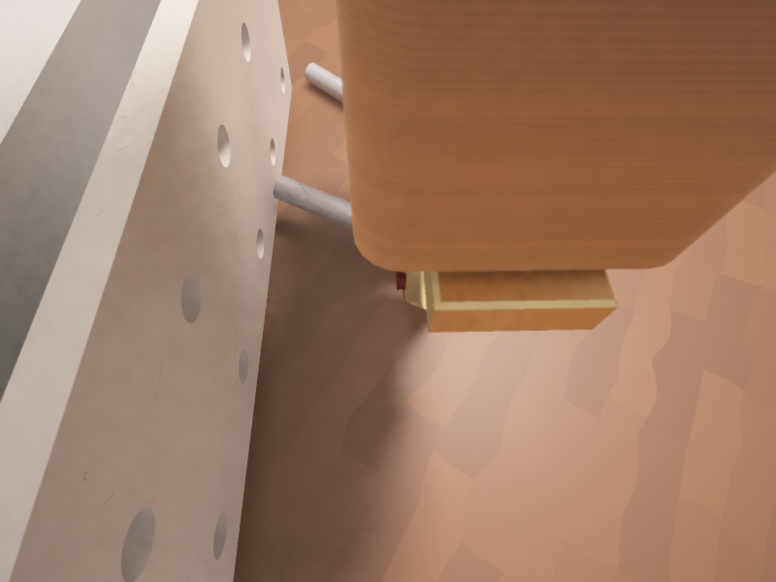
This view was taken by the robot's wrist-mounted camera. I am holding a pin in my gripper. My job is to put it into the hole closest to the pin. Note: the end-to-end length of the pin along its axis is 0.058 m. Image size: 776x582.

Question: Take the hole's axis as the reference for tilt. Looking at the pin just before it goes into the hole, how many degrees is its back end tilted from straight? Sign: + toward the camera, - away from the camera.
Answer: +19.0°
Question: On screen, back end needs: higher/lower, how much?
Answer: Higher, 18.5°
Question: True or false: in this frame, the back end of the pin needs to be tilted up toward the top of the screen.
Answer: True
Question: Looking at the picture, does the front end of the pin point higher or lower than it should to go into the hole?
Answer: higher
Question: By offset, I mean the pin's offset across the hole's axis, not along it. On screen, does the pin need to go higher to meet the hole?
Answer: Yes
